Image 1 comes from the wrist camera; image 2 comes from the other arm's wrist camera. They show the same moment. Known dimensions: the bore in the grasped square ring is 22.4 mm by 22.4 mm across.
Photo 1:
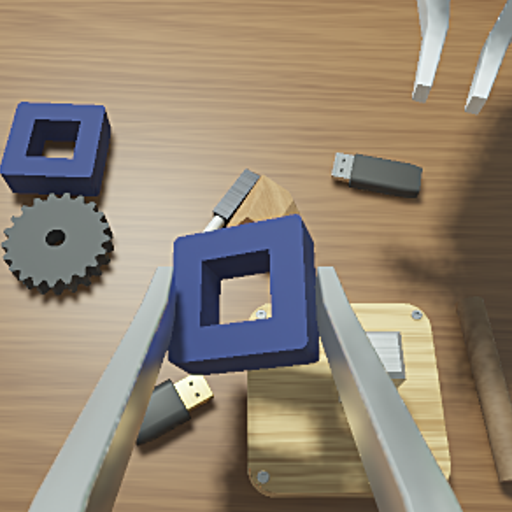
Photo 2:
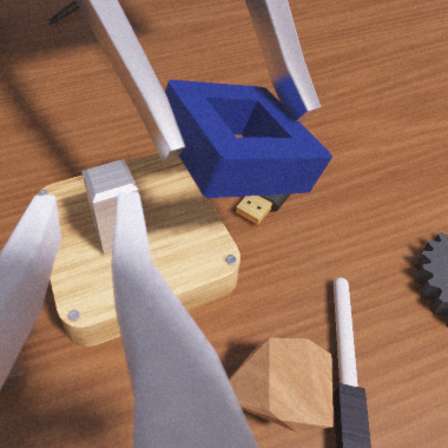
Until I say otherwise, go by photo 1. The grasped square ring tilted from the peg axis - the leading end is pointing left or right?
right

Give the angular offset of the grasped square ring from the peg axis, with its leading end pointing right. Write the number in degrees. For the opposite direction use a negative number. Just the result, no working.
18.9

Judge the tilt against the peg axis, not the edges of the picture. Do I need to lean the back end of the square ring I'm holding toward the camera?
No.

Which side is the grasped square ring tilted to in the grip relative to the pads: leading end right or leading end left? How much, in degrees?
20.3° right

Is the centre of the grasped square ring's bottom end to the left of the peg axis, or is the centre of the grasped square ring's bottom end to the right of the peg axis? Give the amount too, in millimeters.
43.9 mm left

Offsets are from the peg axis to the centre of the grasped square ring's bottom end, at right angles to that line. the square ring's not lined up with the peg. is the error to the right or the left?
to the left

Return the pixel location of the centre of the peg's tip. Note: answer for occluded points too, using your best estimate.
[379, 352]

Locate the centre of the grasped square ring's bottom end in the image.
[252, 306]

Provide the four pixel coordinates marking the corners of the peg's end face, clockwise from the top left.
[357, 334], [397, 334], [401, 372], [361, 372]

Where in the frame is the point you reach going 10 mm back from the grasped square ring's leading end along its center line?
[241, 294]

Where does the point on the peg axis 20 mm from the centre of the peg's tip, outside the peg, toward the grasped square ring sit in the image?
[393, 330]

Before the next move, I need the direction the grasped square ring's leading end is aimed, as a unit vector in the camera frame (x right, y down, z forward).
[0.35, 0.37, 0.86]

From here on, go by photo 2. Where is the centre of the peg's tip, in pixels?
[108, 176]

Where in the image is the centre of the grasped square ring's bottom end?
[230, 153]

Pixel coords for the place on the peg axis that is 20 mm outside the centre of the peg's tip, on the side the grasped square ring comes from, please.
[101, 135]

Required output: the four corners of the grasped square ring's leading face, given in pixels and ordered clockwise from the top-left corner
[154, 116], [249, 119], [312, 193], [204, 199]

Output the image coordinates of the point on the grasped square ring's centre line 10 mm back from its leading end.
[241, 130]

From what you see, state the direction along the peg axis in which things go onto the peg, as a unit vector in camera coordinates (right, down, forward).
[0.05, 0.72, 0.69]

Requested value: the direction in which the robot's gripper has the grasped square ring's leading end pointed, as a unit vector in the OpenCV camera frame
[-0.27, 0.78, 0.57]

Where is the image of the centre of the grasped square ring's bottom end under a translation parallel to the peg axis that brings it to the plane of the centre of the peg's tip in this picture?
[229, 168]

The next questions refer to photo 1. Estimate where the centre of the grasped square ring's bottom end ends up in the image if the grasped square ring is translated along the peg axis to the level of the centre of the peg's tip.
[251, 315]
